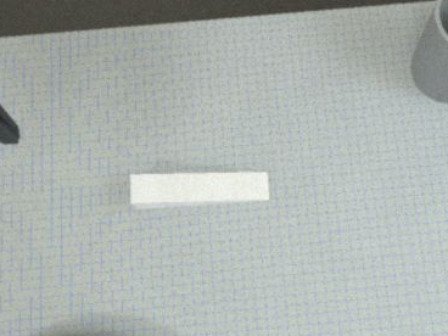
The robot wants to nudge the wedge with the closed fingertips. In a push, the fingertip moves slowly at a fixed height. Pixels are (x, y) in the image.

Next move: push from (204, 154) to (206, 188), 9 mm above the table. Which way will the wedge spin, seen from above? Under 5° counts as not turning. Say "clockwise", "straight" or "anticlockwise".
clockwise
